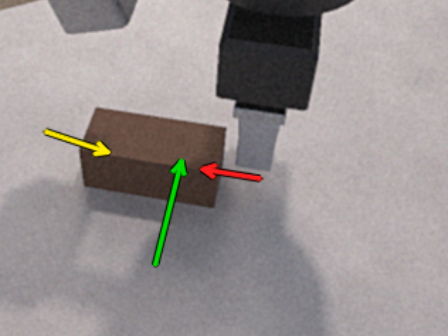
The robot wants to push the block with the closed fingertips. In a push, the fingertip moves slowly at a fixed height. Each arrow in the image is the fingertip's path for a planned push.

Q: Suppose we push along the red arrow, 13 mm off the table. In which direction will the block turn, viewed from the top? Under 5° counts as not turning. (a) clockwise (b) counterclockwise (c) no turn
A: c
